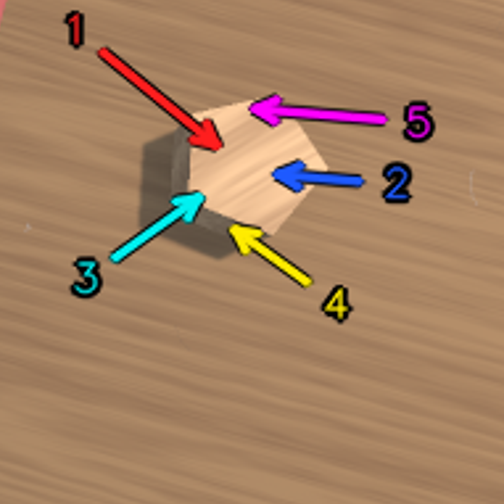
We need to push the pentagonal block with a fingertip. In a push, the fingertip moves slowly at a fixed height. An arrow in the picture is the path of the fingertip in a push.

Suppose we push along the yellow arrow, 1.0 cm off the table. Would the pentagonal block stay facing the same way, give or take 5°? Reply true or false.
false
